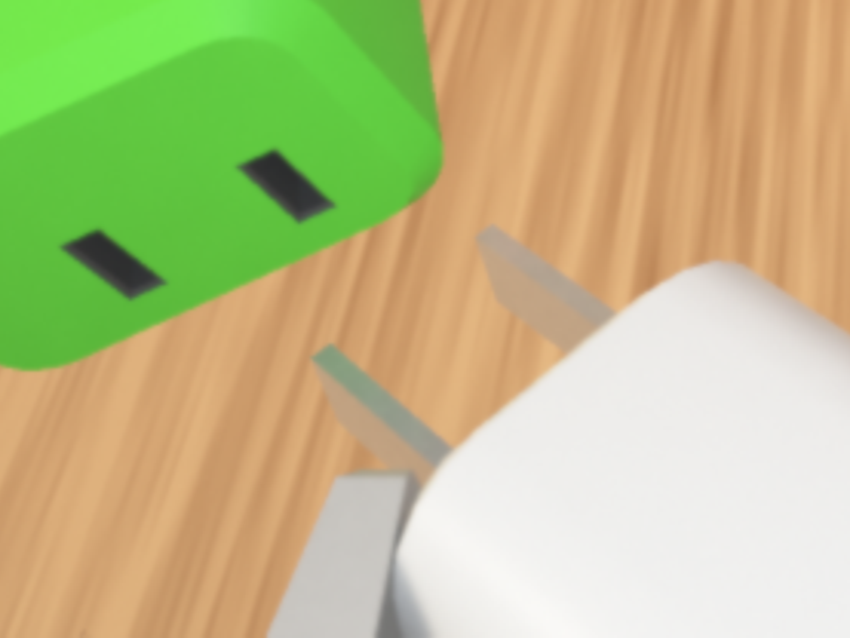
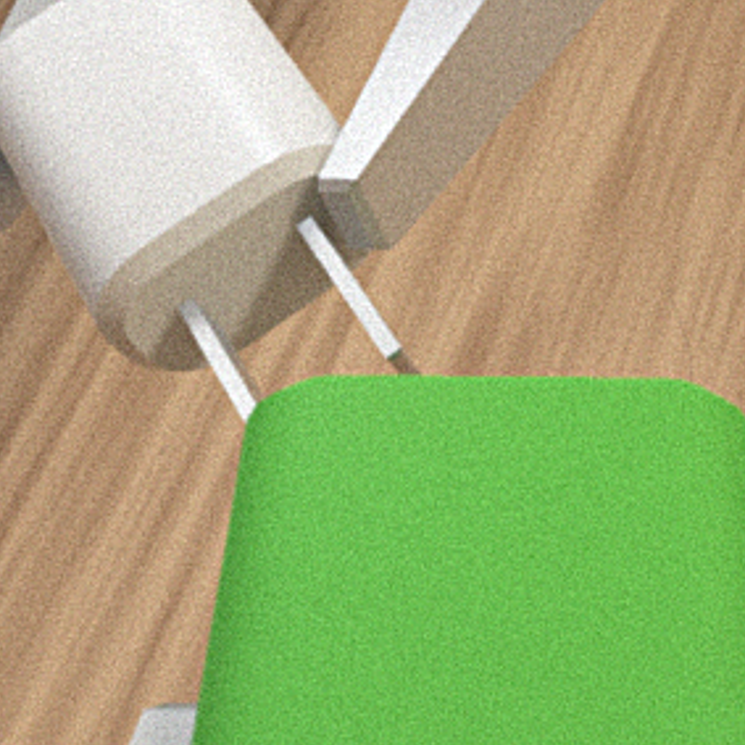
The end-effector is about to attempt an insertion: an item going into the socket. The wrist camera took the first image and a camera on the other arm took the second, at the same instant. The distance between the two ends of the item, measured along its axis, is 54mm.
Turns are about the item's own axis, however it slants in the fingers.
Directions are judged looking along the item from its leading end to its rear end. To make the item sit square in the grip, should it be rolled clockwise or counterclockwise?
counterclockwise

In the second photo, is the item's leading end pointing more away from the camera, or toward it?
toward
